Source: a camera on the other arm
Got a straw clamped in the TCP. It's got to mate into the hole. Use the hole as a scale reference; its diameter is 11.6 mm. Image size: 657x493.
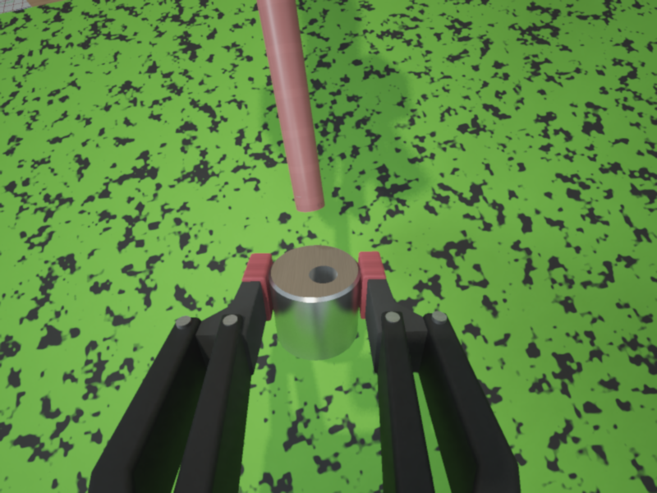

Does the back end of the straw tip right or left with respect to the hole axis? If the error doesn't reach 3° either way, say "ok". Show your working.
Leading end at [310, 206]
50 mm back along its center line: [282, 38]
If it were straight, that would be at [302, 35]
The difference has a component of 20.7 px left
At about 3.68 px/mm, that's 20.7 / 3.68 = 5.6 mm
Its back end leans asin(5.6 / 50) = 6° that way, so its leading end points right
Final answer: Left
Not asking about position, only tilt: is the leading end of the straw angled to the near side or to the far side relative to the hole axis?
Near side
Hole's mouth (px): [323, 274]
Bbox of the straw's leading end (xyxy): [296, 201, 324, 212]
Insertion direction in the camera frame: [0.01, 0.84, 0.54]
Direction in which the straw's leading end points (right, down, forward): [0.13, 0.88, 0.46]
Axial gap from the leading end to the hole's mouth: 29.9 mm
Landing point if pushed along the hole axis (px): [313, 273]
